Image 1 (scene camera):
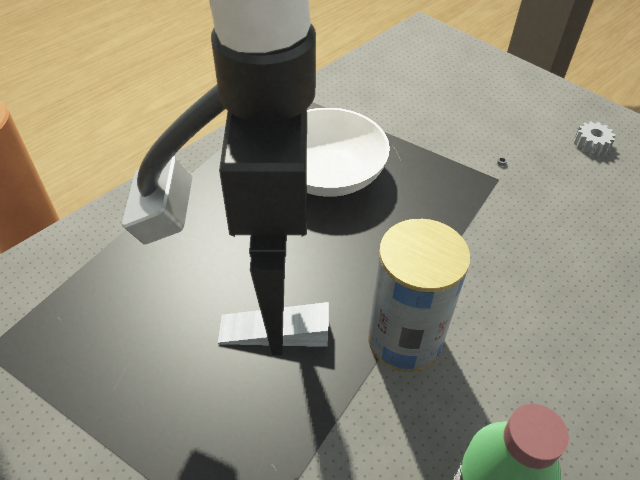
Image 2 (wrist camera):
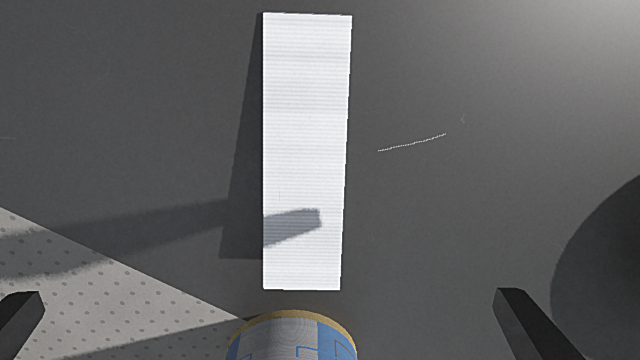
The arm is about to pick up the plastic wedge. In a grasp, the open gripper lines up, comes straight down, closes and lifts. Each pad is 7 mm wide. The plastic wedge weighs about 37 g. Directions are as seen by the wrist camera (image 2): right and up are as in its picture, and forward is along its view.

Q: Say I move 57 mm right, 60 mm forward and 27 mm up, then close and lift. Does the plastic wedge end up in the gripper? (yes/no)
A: no
